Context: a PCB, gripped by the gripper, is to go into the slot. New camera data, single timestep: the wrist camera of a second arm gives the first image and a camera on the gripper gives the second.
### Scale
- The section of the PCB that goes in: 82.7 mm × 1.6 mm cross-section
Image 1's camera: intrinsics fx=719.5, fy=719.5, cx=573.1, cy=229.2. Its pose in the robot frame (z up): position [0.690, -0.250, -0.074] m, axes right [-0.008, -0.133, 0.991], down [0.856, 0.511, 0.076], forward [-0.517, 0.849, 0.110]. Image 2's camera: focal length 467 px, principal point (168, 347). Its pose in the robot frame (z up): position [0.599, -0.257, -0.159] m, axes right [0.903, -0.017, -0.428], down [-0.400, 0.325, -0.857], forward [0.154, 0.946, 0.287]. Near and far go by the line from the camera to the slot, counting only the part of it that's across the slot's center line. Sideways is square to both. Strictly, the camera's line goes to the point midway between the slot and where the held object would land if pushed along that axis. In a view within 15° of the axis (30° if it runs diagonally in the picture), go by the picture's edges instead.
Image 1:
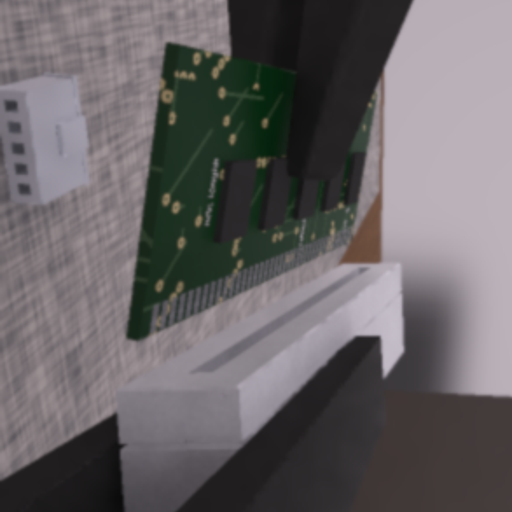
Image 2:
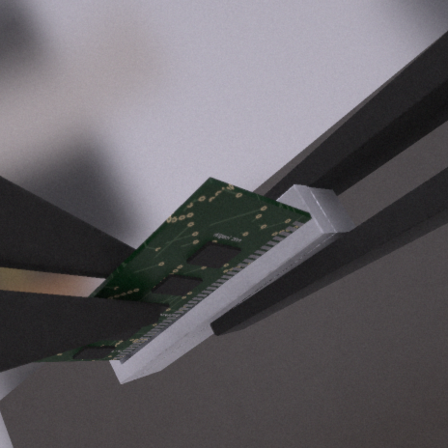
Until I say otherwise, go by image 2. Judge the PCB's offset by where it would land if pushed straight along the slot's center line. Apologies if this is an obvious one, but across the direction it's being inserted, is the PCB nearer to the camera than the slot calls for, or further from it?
nearer

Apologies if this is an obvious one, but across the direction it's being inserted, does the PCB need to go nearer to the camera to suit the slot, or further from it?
further

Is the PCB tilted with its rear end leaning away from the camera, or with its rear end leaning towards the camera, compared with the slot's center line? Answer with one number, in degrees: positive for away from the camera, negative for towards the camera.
+3.3

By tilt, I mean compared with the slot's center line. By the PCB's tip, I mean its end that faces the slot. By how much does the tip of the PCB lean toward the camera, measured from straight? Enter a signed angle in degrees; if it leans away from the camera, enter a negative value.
3.3°

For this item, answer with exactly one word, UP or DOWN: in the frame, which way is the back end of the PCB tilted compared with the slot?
UP

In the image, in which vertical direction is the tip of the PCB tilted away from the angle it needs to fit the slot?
Down

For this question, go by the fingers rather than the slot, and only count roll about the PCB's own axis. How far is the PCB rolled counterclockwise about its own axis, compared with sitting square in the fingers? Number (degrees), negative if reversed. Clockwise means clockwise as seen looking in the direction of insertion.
+25.6

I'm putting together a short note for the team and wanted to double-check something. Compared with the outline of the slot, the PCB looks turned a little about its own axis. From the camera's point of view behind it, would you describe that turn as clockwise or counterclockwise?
Clockwise

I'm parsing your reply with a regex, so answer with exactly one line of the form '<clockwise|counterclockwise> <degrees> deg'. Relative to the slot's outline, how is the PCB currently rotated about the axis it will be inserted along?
clockwise 1.6 deg

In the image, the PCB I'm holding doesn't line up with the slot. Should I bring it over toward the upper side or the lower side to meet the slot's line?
lower

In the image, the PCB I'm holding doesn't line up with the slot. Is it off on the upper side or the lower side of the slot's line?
upper
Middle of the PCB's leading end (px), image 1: (275, 274)
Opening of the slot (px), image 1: (308, 303)
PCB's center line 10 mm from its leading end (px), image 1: (284, 219)
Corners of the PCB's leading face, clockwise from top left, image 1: (135, 335), (342, 241), (349, 243), (148, 337)
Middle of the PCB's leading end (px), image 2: (195, 301)
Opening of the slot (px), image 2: (188, 305)
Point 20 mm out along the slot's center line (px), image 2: (144, 314)
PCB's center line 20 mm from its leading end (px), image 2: (143, 296)
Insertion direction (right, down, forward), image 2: [0.67, -0.20, 0.72]
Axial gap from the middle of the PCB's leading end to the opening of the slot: 7.0 mm
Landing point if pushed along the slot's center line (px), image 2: (210, 298)
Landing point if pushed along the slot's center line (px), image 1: (277, 314)
